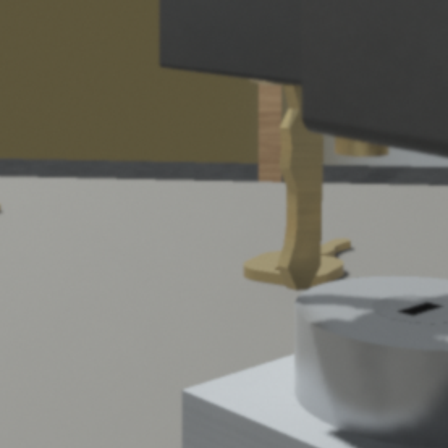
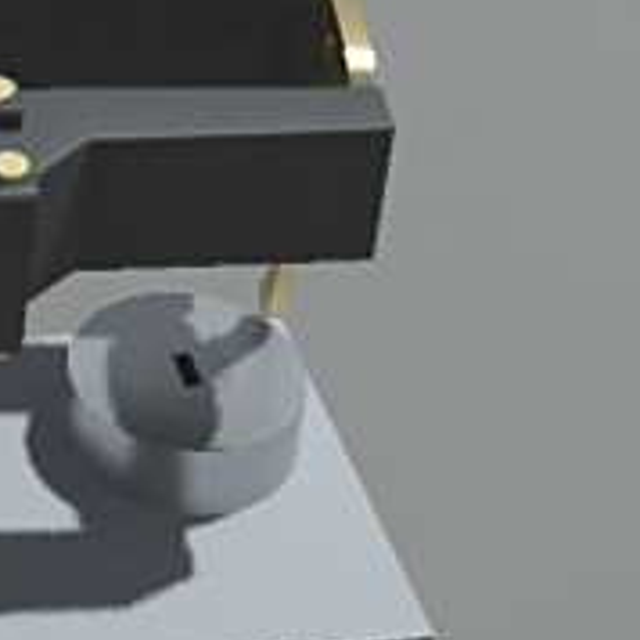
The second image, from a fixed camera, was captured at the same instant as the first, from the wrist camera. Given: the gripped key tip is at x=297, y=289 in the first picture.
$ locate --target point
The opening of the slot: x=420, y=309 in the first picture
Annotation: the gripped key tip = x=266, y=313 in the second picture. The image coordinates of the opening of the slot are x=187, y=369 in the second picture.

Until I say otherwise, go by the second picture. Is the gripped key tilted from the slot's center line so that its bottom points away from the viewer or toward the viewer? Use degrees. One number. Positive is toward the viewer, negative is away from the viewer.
-4

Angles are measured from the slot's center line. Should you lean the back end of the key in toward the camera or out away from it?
away
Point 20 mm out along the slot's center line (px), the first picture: x=420, y=151

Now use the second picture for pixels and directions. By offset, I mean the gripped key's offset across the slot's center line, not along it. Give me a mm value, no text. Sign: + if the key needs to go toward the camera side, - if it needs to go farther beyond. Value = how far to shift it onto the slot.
12.7

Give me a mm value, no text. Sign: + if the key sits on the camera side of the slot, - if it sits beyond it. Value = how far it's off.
-12.7
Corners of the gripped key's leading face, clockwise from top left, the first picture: x=286, y=288, x=297, y=287, x=308, y=289, x=297, y=290
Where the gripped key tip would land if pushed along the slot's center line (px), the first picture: x=297, y=298

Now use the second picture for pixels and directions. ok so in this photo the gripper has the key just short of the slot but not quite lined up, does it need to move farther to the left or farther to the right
farther to the left
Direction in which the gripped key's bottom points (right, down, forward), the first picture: [-0.04, 0.99, -0.11]
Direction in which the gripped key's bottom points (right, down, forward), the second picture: [-0.10, 0.79, 0.60]
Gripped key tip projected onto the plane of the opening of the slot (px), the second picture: x=265, y=320
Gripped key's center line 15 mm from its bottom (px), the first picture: x=300, y=173
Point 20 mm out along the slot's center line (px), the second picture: x=203, y=251

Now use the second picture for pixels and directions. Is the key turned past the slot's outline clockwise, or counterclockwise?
clockwise
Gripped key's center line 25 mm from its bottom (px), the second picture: x=305, y=177

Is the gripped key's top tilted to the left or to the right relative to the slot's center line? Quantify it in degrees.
5° right

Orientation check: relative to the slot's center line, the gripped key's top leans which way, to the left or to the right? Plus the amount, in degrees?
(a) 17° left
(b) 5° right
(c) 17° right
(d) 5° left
b
